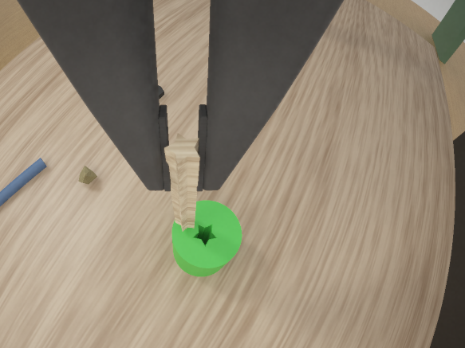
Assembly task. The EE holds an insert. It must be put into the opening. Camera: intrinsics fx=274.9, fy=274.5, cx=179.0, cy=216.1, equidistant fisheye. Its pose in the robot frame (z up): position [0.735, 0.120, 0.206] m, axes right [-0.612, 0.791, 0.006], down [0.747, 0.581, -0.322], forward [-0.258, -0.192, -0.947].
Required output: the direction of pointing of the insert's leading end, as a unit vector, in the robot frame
[-0.03, 0.02, -1.00]
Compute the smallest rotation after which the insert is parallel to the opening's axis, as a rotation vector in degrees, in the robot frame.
[-1, -2, 0]
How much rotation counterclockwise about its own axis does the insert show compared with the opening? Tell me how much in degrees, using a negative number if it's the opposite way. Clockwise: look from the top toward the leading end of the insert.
-17
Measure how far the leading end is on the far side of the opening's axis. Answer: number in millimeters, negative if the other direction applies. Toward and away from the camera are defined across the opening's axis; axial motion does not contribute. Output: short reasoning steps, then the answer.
Leading end at (185, 222), opening at (205, 233)
Gap along the axis ≈ 3.6 mm
Pushed straight in, it lands at (185, 224)
Its miss has a component of 5.3 px farther from the camera
Scale that way ≈ 1.58 px/mm
Offset = 5.3 / 1.58 = 3.4 mm
So: +3.4
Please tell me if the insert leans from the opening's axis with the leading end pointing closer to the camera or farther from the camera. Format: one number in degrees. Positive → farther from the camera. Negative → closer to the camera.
+1
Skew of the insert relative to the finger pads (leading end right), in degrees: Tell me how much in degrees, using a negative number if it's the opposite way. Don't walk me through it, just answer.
+1
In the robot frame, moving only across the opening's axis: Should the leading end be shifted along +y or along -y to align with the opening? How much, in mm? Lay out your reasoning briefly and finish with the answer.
Move right ≈ 12.8 mm, along [-0.42, 0.91, 0.00]
Move farther from the camera ≈ -3.4 mm, along [-0.91, -0.42, 0.00]
y: 12.8 × 0.91 + -3.4 × -0.42 = 13.1 mm
So: 13.1 mm +y
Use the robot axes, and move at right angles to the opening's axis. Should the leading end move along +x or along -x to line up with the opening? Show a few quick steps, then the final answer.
Move right ≈ 12.8 mm, along [-0.42, 0.91, 0.00]
Move farther from the camera ≈ -3.4 mm, along [-0.91, -0.42, 0.00]
x: 12.8 × -0.42 + -3.4 × -0.91 = -2.3 mm
So: -x
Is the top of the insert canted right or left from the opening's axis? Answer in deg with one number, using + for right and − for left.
-2
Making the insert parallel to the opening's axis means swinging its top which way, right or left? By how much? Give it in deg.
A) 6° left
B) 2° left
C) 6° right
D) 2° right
D
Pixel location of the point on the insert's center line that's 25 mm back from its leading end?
(185, 208)
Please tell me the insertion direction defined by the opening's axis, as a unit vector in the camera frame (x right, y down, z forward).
[-0.01, 0.32, 0.95]
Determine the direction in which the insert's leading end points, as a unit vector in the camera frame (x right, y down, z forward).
[0.03, 0.31, 0.95]
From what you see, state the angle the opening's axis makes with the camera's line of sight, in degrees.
16
